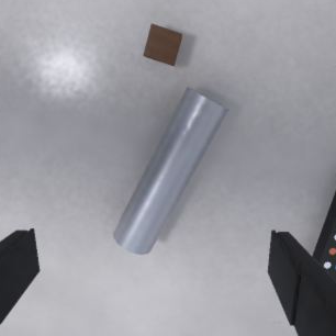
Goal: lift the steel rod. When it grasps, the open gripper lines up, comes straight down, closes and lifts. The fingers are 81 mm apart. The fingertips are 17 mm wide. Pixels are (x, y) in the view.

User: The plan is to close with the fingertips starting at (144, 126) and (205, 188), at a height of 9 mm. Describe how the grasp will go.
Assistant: It swings in the fingers, since they grip too far from its center of mass.
